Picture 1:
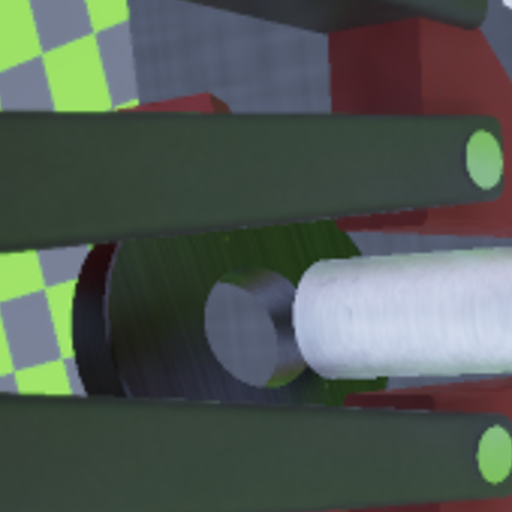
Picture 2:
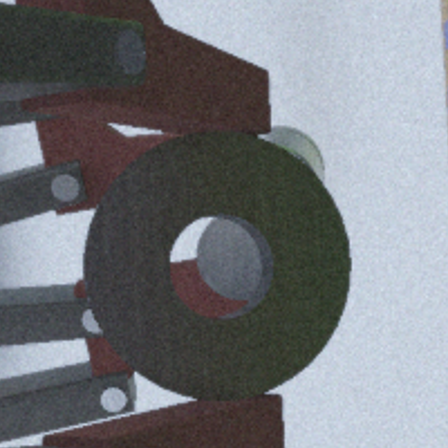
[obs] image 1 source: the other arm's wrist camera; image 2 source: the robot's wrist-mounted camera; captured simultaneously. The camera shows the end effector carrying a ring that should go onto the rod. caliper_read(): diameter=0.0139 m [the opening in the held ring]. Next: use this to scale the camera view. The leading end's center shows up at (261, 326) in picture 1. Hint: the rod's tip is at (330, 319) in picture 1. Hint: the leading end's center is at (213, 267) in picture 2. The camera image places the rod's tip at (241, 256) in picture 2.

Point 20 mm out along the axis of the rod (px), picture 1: (187, 327)
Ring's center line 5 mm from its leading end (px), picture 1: (237, 335)
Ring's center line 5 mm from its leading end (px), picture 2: (218, 267)
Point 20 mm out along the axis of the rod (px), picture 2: (226, 290)
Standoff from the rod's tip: 6.9 mm
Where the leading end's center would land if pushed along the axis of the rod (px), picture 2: (219, 256)
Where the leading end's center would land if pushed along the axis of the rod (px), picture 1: (313, 323)

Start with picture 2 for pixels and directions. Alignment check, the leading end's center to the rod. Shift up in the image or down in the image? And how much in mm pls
0.1 mm up

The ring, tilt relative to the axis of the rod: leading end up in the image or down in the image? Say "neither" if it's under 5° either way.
Down

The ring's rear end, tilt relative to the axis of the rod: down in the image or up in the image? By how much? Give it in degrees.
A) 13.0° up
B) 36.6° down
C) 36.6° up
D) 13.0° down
A

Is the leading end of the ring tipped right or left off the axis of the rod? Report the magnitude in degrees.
16.2° left

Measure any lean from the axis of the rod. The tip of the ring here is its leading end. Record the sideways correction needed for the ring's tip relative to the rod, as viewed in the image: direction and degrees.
Right, 16.2°

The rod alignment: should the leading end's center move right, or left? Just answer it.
Right

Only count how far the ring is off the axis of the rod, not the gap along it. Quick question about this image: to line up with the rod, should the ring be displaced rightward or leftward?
It should be displaced rightward.
